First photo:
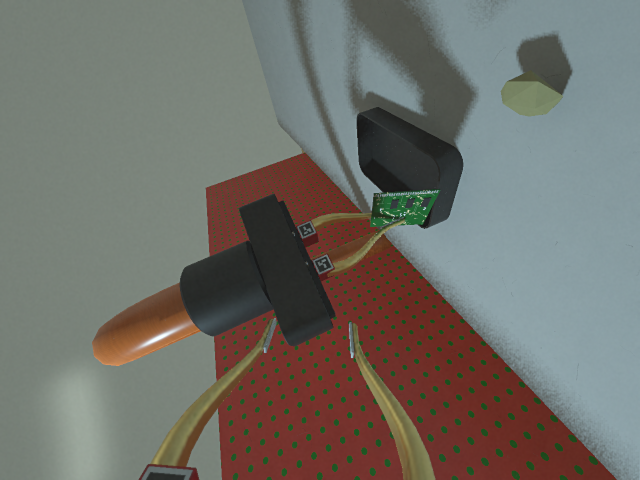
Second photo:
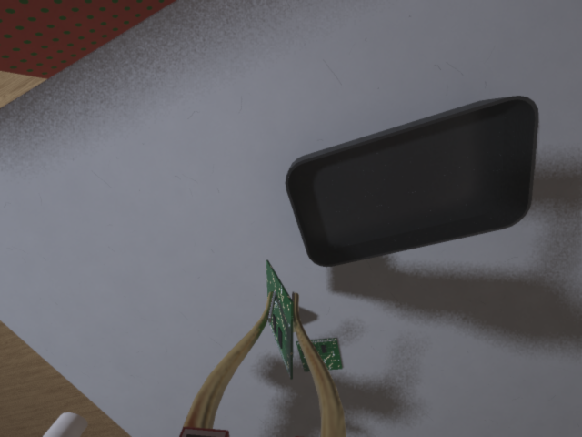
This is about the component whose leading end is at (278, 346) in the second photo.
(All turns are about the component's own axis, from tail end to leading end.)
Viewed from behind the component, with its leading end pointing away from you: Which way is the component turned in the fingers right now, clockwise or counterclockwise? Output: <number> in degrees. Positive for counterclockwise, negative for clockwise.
25
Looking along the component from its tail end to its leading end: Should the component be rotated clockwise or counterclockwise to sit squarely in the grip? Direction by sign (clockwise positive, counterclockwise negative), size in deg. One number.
25
